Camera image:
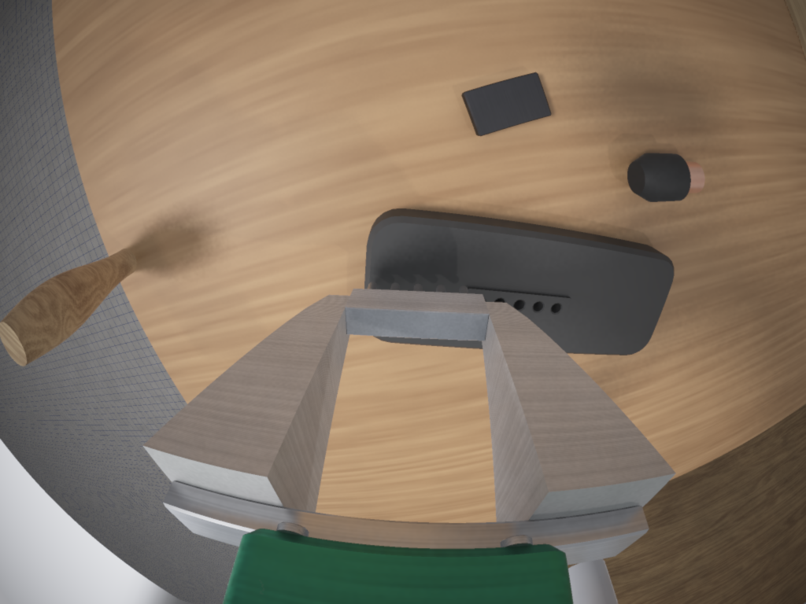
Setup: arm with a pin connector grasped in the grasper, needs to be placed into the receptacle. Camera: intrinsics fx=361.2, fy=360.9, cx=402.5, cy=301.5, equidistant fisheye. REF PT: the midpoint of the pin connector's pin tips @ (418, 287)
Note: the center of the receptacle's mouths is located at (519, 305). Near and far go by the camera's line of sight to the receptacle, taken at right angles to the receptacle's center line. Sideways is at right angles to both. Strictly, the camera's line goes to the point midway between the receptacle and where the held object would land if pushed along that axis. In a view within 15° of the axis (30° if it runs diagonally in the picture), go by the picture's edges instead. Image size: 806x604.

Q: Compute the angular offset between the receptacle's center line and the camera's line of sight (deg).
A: 32 deg
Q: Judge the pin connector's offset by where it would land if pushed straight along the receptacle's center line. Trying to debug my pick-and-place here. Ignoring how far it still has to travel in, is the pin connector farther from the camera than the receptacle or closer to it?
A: Closer
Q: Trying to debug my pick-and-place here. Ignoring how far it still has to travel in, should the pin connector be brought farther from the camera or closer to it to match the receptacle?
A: Farther
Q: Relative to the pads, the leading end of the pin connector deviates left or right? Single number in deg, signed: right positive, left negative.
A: 0
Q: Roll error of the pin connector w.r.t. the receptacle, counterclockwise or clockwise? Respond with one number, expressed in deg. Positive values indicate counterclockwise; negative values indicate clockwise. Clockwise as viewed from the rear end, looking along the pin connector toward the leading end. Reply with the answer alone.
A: 4
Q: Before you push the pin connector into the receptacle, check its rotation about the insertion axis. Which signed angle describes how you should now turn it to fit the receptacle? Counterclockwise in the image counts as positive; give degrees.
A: -4°
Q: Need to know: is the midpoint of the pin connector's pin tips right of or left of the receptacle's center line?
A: left
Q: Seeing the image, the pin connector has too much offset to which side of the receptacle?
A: The left
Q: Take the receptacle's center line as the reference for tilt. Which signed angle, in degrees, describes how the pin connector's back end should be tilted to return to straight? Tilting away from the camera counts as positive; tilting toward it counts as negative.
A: +2°
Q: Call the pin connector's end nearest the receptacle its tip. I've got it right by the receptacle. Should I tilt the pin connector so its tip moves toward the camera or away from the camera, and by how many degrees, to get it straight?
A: Tip toward the camera, 2°
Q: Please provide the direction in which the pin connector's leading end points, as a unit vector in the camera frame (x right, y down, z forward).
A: [0.06, -0.43, 0.90]
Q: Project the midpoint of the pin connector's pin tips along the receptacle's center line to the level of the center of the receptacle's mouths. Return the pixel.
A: (417, 285)
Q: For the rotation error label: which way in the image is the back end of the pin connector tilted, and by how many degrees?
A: Left, 2°
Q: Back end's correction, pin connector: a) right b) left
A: a
